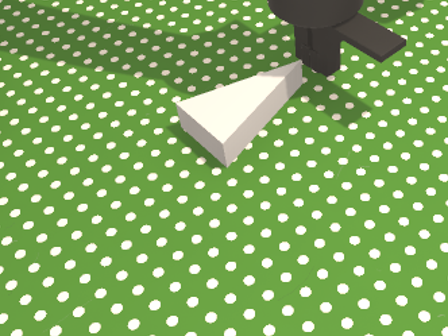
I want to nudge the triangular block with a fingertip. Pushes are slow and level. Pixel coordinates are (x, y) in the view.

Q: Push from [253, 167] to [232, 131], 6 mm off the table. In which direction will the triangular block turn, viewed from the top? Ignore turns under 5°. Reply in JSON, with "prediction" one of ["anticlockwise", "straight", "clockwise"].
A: {"prediction": "clockwise"}
